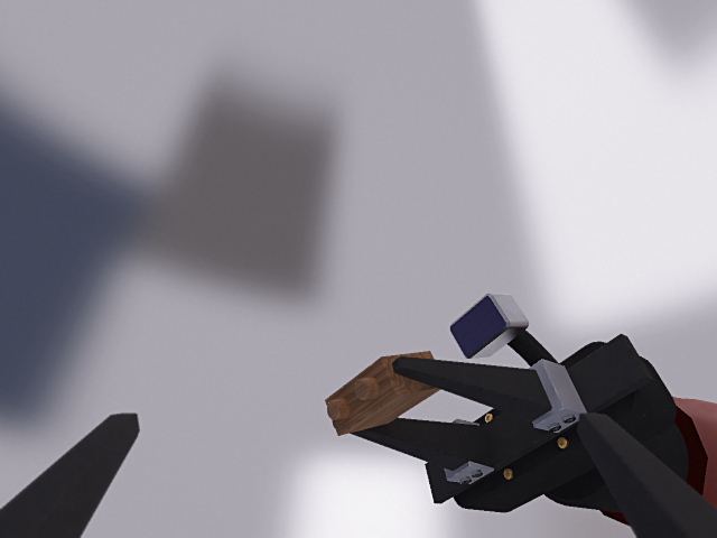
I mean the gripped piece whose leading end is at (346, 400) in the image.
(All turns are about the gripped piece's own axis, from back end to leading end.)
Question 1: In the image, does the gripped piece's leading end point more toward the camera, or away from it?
toward

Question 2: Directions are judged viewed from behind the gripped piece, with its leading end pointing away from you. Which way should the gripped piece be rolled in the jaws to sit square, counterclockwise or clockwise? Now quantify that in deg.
4.0 deg clockwise

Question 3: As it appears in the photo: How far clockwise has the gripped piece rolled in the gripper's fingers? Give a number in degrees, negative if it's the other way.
4.0

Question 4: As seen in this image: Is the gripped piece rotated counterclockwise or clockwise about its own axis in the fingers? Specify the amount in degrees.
4.0 deg clockwise

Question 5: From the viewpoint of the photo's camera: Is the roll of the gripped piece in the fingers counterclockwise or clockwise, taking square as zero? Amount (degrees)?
4.0 deg clockwise
